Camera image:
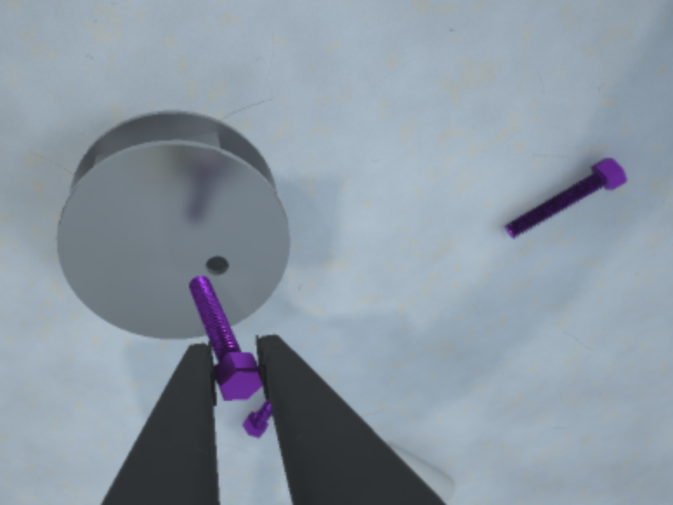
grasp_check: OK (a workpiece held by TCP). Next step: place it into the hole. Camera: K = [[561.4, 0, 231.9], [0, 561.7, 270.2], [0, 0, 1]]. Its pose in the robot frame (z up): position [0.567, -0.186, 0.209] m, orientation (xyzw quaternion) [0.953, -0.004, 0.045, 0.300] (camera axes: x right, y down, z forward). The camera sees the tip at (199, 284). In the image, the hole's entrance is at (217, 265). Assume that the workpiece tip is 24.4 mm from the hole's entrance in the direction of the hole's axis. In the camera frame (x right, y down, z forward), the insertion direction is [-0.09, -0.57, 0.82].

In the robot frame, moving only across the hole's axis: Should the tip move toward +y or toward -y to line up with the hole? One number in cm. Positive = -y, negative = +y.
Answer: 0.91

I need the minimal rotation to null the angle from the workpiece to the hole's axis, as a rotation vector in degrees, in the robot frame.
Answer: [1, -11, 0]

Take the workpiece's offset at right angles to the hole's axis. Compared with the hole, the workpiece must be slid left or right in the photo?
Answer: Right

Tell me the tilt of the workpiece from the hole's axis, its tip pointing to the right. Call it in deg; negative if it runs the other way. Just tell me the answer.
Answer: -11

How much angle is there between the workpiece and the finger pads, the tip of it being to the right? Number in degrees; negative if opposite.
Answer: -11

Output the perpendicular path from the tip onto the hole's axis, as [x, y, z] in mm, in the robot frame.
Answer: [7.9, -9.1, 0.0]

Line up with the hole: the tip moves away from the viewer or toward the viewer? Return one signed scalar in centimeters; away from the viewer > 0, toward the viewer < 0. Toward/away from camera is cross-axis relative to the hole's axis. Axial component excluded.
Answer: 0.96

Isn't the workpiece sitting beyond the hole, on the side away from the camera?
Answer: No

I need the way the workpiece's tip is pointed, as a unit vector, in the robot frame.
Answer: [-0.20, -0.01, -0.98]

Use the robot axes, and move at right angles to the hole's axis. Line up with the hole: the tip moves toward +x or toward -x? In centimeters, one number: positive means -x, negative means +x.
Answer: -0.79
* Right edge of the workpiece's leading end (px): (209, 282)
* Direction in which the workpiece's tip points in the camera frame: [-0.28, -0.54, 0.79]
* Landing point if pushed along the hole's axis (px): (196, 247)
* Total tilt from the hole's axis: 11°
